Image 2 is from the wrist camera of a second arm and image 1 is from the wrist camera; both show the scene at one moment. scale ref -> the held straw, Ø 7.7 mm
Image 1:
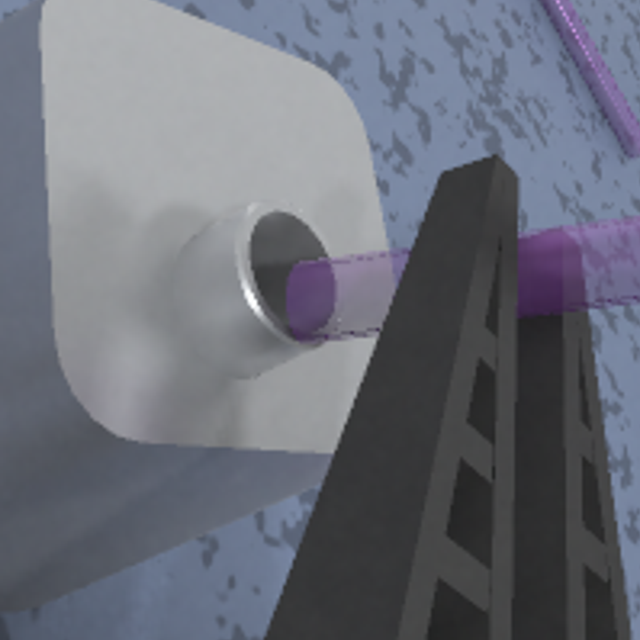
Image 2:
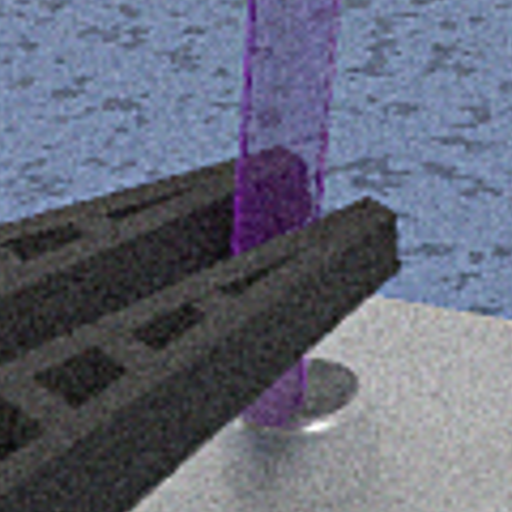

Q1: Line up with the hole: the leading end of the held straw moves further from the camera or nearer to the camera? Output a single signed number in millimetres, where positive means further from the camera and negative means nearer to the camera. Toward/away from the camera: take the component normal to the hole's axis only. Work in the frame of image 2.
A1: 2.9

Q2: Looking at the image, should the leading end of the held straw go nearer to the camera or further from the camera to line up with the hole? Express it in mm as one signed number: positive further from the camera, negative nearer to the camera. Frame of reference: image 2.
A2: 2.9

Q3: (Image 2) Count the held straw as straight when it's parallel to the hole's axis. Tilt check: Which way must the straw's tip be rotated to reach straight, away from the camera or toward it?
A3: The tip must be rotated 19° toward the camera.

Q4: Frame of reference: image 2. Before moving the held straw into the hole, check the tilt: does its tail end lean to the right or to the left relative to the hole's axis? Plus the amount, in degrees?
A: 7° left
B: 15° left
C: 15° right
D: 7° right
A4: D

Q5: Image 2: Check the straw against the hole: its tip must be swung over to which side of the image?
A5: Right
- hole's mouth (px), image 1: [294, 270]
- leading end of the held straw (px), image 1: [304, 302]
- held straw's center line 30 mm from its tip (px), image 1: [603, 263]
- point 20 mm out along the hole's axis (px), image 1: [453, 189]
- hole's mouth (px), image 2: [295, 389]
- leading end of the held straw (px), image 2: [264, 394]
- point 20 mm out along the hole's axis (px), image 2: [278, 203]
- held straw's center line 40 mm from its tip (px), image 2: [288, 78]
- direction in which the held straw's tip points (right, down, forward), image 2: [-0.13, 0.74, 0.66]
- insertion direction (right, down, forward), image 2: [0.03, 0.91, 0.41]
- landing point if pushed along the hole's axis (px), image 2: [266, 407]
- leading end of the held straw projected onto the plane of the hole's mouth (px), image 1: [293, 308]
